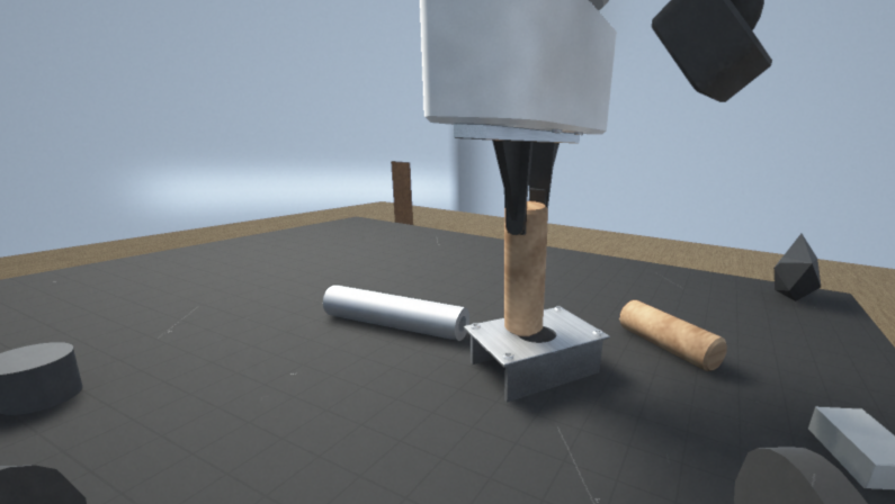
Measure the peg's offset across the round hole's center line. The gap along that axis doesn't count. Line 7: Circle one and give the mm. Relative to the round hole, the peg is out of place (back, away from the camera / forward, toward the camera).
Back, away from the camera, 5 mm
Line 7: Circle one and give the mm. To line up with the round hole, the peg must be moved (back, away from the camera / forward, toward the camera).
Forward, toward the camera, 5 mm
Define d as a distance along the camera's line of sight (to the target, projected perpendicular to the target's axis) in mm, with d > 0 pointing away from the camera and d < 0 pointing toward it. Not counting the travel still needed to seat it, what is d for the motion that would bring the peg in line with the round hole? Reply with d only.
-5
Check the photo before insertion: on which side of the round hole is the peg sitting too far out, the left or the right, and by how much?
The left, 9 mm
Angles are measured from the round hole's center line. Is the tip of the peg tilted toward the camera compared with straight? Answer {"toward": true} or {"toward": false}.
{"toward": false}
